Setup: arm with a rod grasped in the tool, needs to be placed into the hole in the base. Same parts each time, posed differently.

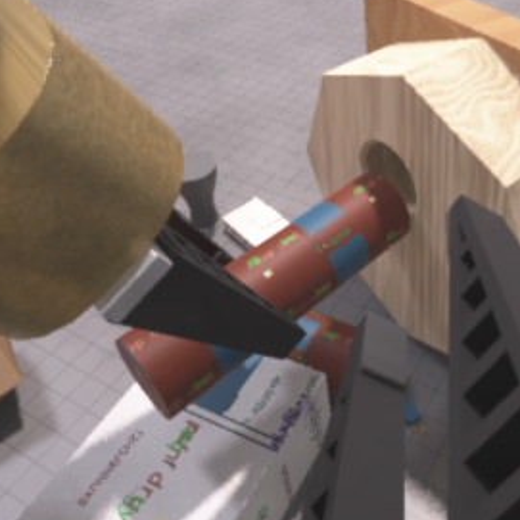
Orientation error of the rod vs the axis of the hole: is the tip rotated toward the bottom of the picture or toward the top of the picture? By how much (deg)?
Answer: up, 5°
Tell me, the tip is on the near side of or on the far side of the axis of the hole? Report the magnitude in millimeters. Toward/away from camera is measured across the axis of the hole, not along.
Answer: far side, 9 mm
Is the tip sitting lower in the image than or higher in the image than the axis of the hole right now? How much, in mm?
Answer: lower, 9 mm
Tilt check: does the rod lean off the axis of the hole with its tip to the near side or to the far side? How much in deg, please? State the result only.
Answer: far side, 2°
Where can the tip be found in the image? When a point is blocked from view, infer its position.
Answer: (383, 205)
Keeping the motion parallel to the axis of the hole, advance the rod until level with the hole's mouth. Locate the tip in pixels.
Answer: (388, 202)
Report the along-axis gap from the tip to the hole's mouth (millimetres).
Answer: 3 mm

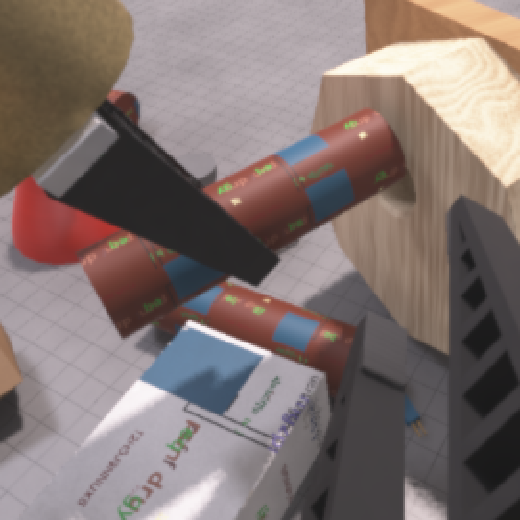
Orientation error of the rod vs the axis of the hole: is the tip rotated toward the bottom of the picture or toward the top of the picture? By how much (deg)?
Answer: 0°
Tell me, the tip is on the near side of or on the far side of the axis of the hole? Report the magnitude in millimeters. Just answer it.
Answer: near side, 14 mm
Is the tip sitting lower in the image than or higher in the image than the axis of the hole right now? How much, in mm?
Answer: higher, 13 mm
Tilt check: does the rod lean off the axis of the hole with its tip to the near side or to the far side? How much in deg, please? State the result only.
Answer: near side, 6°
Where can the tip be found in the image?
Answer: (381, 145)
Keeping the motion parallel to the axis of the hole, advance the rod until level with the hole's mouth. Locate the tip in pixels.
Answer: (387, 141)
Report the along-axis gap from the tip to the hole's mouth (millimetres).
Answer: 3 mm

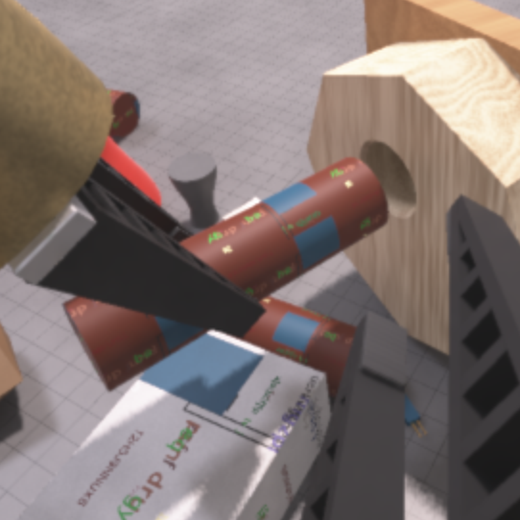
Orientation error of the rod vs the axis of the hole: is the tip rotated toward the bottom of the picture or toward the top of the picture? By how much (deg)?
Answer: 0°
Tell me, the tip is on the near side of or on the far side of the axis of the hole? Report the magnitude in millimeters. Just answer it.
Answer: 0 mm
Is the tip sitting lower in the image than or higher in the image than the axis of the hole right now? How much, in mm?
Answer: 0 mm
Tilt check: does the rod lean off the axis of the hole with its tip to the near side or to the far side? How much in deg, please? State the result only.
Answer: 0°
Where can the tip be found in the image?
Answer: (363, 192)
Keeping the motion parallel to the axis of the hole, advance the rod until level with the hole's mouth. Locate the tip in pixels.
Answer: (387, 179)
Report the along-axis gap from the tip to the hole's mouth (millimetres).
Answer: 13 mm

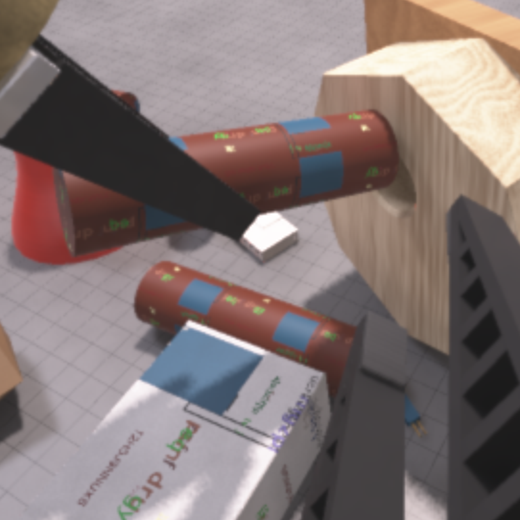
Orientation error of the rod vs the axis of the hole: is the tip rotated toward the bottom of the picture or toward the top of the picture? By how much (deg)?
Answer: down, 15°
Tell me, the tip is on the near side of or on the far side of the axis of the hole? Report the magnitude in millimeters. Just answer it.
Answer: near side, 12 mm
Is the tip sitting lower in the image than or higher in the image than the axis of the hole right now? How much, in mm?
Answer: higher, 13 mm
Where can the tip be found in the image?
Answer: (376, 149)
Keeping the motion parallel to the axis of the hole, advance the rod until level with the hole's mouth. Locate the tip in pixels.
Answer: (385, 144)
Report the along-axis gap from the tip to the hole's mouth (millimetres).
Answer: 5 mm

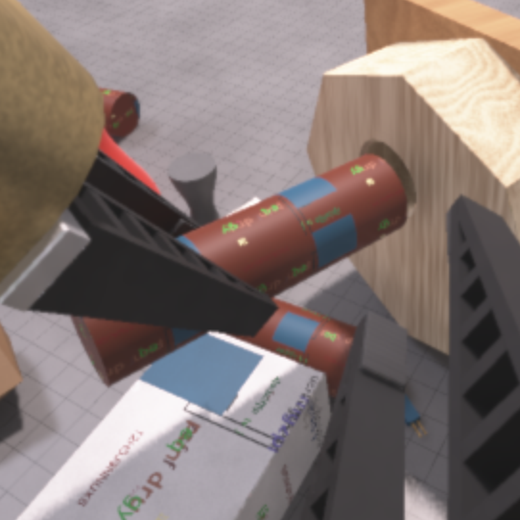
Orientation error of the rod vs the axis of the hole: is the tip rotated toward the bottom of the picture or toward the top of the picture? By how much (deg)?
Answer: down, 3°
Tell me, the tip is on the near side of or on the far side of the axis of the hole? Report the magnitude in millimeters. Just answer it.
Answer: near side, 13 mm
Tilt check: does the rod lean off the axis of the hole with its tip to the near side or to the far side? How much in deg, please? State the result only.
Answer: far side, 3°
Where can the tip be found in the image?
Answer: (380, 192)
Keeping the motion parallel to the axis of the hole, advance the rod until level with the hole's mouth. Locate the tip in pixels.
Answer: (405, 178)
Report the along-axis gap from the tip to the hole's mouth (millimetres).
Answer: 13 mm

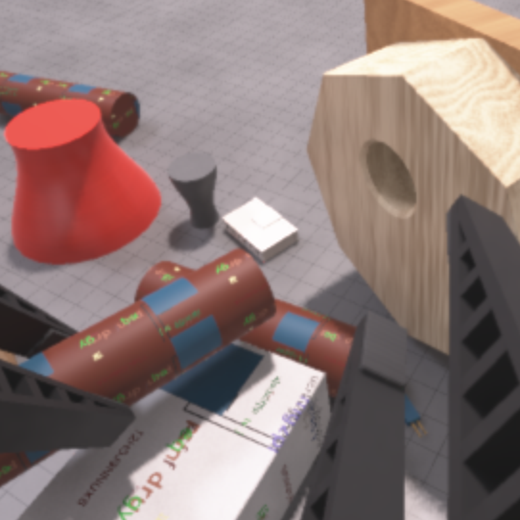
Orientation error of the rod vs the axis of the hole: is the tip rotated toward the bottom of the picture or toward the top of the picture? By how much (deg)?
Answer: 0°
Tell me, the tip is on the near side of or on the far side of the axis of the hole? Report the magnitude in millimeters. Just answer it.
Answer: far side, 31 mm
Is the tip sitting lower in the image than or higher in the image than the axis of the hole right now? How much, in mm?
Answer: lower, 10 mm
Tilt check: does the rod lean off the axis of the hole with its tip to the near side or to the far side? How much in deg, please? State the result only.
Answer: far side, 3°
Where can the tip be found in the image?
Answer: (253, 283)
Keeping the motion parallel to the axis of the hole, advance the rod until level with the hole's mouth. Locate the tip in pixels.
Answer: (368, 215)
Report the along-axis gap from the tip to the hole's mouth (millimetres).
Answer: 60 mm
